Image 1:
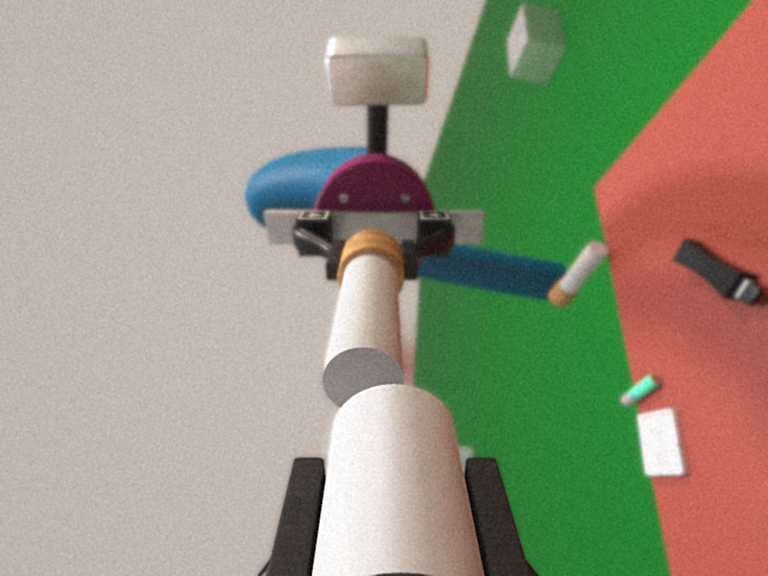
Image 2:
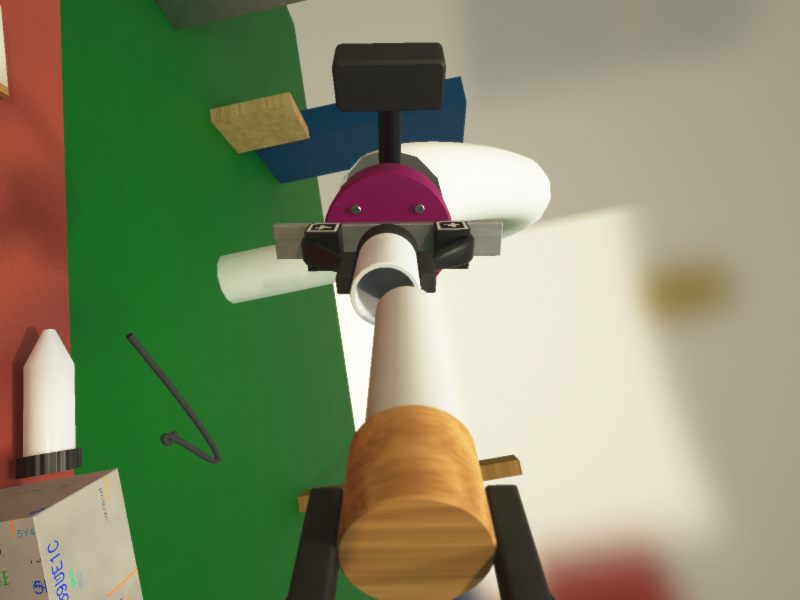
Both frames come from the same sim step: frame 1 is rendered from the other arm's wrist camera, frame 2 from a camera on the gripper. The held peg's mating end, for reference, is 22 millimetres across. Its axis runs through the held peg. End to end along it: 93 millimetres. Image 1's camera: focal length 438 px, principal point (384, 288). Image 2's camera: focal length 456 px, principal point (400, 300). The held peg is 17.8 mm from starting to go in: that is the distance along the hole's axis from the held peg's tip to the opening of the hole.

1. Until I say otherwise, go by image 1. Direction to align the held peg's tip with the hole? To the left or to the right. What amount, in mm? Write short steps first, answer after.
Tip at (363, 382), hole at (393, 431)
Gap along the axis ≈ 17.8 mm
Pushed straight in, it lands at (359, 430)
Its miss has a component of 33.8 px to the left
Scale that way ≈ 4.32 px/mm
Offset = 33.8 / 4.32 = 7.8 mm
=> Right, 7.8 mm
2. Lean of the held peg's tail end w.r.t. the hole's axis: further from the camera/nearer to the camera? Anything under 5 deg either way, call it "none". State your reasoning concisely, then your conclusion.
Tip at (363, 382)
50 mm back along its center line: (369, 299)
If it were straight, that would be at (368, 298)
The difference has a component of 1.1 px further from the camera
At about 2.4 px/mm, that's 1.1 / 2.4 = 0.5 mm
Its tail end leans asin(0.5 / 50) = 1° that way, so its tip points nearer to the camera
=> none
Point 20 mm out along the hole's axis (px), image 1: (392, 378)
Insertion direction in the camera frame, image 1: [0.00, 0.43, -0.90]
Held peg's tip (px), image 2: (406, 314)
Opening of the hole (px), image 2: (385, 296)
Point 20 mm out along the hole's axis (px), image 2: (384, 319)
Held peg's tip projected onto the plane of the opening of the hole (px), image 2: (405, 294)
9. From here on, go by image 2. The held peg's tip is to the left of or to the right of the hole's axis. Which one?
Right
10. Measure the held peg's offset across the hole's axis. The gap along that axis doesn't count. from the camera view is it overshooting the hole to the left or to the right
to the right
